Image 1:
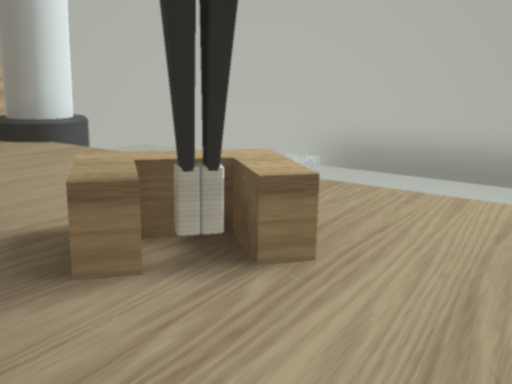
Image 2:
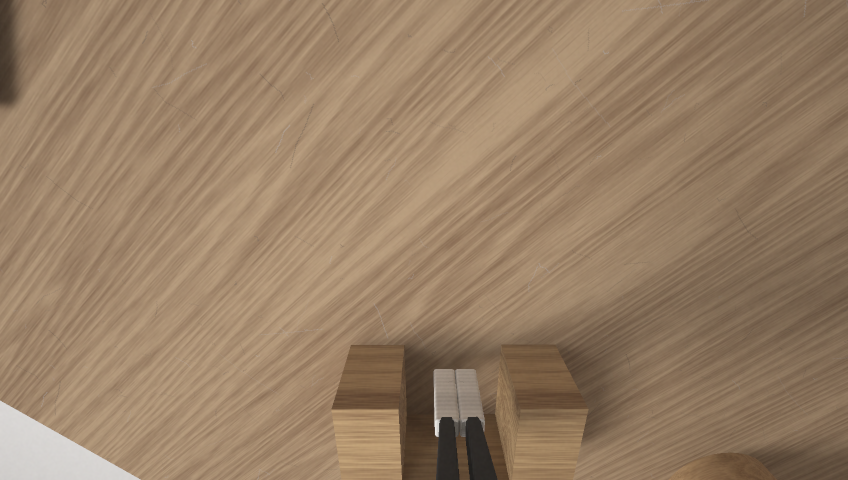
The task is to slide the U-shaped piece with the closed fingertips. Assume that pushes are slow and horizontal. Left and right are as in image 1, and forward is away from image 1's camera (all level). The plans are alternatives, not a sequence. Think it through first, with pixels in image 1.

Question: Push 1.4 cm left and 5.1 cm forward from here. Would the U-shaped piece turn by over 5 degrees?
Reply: Center of mass: (186, 200)
Path: (199, 231) to (179, 196)
The line of the push goes through the center of mass.
That leaves almost no lever to turn it.
Answer: No.

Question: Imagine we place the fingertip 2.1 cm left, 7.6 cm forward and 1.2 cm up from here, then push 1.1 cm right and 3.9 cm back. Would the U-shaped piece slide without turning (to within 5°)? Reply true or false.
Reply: Center of mass: (186, 200)
Path: (171, 160) to (183, 176)
The line of the push goes through the center of mass.
That leaves almost no lever to turn it.
Answer: true

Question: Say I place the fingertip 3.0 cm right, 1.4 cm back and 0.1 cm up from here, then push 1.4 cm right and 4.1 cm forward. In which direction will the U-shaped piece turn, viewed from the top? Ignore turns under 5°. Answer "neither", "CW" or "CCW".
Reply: Center of mass: (186, 200)
Path: (288, 243) to (317, 210)
Looking along the push, its line passes 4.9 cm right of the center of mass.
Pushing on the right turns it counterclockwise.
Answer: CCW

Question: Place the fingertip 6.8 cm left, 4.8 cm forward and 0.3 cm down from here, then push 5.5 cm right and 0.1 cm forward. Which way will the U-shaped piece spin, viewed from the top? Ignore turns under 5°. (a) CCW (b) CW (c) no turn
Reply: Center of mass: (186, 200)
Path: (56, 201) to (183, 203)
Looking along the push, its line passes 2.1 cm left of the center of mass.
The fingertip meets that side 75° from head-on, so it slides along it, and the force ends up near the center of mass.
Answer: c
